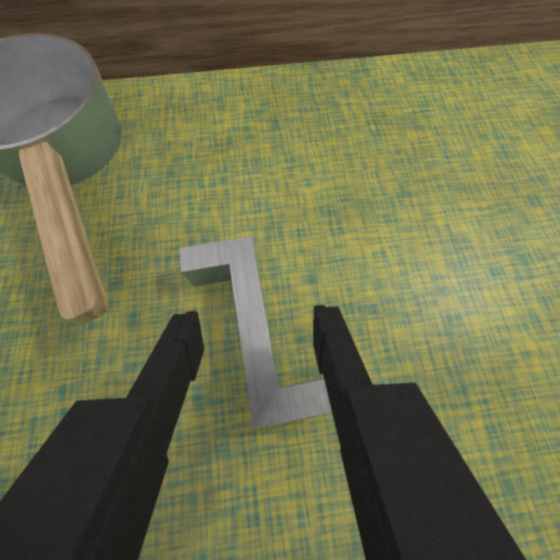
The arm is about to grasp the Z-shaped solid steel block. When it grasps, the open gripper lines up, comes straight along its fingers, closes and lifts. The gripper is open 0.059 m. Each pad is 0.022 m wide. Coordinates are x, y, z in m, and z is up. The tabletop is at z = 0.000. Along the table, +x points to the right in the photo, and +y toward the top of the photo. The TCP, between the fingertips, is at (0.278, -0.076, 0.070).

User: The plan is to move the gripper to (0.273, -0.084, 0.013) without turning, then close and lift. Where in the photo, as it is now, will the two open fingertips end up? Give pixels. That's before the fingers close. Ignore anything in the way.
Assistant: (214, 355) and (296, 351)

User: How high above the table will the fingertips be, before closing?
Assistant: 0.013 m

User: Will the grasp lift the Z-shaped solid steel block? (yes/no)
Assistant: no
